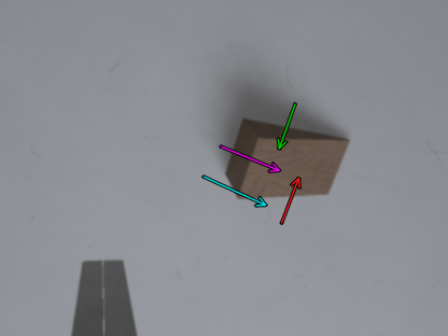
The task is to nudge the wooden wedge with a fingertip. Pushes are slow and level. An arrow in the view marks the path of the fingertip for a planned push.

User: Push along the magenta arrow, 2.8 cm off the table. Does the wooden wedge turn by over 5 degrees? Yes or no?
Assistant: No
